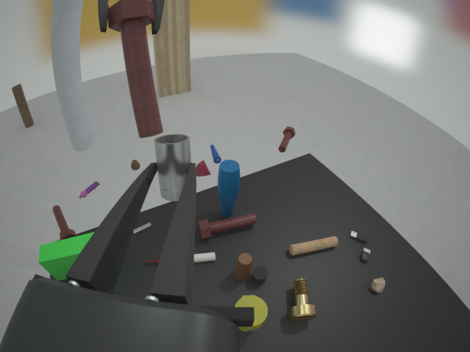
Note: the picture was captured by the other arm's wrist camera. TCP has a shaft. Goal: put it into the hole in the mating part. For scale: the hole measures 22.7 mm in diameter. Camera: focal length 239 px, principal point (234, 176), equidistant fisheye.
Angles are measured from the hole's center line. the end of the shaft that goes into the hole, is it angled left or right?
right

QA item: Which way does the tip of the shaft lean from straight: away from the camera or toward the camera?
The tip leans 5° toward the camera.

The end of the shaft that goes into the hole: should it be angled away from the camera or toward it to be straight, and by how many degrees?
Away from the camera, 5°

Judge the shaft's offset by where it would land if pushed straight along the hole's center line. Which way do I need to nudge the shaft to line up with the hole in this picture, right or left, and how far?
Right, 14.7 mm

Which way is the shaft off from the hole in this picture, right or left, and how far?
Left, 14.7 mm
